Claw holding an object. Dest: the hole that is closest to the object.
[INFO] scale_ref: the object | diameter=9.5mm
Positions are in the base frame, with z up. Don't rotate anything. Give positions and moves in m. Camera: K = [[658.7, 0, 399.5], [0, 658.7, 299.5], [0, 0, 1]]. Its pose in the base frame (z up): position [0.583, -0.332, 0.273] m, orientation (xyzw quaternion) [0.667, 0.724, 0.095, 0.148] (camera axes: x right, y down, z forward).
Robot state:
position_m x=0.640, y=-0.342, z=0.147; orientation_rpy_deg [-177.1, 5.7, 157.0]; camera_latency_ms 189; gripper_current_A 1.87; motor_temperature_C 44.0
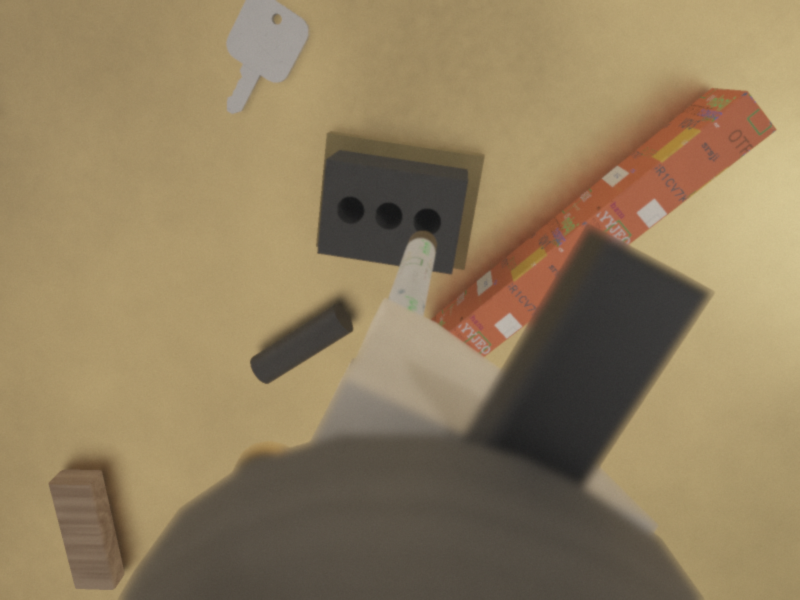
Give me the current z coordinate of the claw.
0.147
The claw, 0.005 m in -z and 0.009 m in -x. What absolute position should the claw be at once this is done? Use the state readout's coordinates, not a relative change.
x=0.631, y=-0.342, z=0.142
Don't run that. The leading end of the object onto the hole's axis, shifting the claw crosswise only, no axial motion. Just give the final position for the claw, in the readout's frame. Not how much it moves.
x=0.637, y=-0.342, z=0.147
